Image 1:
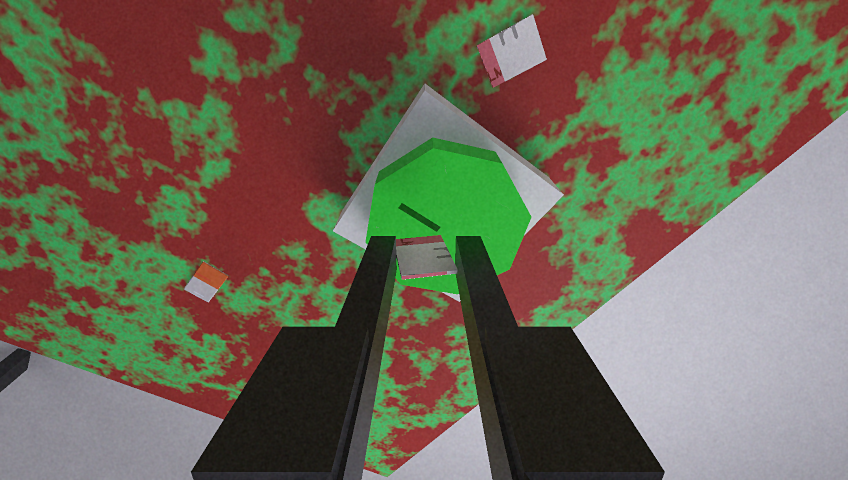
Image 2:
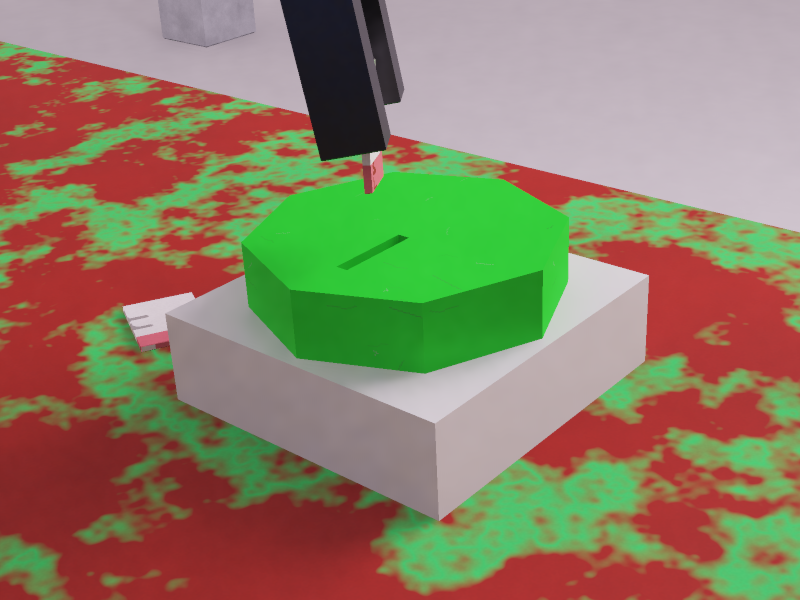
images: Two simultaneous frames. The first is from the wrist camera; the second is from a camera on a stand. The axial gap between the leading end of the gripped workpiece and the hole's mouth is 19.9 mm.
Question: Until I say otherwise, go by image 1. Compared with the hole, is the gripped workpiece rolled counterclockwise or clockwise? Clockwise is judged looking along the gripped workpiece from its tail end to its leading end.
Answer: Counterclockwise
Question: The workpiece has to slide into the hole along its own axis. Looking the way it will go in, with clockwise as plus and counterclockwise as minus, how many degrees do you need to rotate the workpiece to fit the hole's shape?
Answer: +35°
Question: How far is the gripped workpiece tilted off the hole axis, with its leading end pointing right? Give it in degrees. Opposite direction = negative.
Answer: -11
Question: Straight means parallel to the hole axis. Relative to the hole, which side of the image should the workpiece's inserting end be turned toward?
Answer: Right
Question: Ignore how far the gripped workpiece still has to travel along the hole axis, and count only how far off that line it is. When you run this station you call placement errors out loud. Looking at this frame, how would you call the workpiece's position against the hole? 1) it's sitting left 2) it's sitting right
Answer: 1
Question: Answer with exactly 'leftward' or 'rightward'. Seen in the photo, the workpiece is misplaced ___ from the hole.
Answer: leftward
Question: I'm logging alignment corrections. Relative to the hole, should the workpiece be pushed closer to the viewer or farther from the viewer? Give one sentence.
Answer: It should be pushed closer to the viewer.
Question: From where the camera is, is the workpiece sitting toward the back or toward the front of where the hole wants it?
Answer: back
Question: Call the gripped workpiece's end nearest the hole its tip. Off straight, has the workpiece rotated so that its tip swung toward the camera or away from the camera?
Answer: Away from the camera
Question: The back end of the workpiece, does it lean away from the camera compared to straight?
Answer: No
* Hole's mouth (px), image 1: (419,217)
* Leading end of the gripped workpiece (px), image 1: (417,238)
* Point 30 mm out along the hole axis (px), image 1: (418,246)
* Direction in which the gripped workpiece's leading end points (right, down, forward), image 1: [-0.19, -0.46, 0.87]
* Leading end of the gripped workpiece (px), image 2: (374,185)
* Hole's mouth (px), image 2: (373,251)
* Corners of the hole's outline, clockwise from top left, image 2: (336,266), (398,234), (409,237), (346,270)
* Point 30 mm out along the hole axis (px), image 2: (366,147)
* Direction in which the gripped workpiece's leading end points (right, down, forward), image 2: [0.07, 0.96, 0.28]
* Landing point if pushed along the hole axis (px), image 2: (378,253)
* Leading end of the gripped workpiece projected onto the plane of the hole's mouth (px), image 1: (417,220)
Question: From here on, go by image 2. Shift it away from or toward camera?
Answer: Away
